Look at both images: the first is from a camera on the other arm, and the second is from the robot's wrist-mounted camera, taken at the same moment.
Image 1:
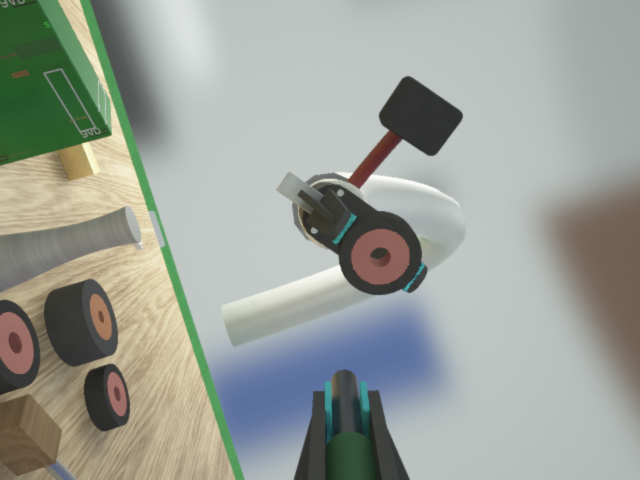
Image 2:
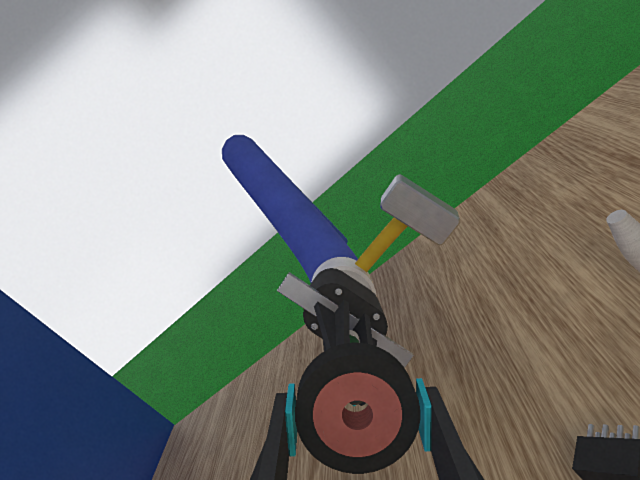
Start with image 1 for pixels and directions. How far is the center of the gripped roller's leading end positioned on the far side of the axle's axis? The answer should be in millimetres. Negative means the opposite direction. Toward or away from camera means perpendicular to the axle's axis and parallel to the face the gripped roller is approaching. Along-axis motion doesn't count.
-19.6
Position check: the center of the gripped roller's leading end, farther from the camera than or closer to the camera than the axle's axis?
Closer
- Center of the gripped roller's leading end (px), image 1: (380, 257)
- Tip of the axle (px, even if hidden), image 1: (343, 378)
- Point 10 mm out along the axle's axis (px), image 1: (342, 363)
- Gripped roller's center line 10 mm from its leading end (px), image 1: (378, 250)
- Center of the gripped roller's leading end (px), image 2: (355, 398)
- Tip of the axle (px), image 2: (355, 397)
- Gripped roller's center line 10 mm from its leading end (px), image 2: (357, 412)
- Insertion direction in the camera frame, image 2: [0.03, -0.12, 0.99]
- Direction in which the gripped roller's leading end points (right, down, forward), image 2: [0.02, -0.12, 0.99]
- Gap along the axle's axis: 65.2 mm
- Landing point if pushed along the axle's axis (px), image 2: (347, 336)
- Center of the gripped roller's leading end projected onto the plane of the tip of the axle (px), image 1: (401, 317)
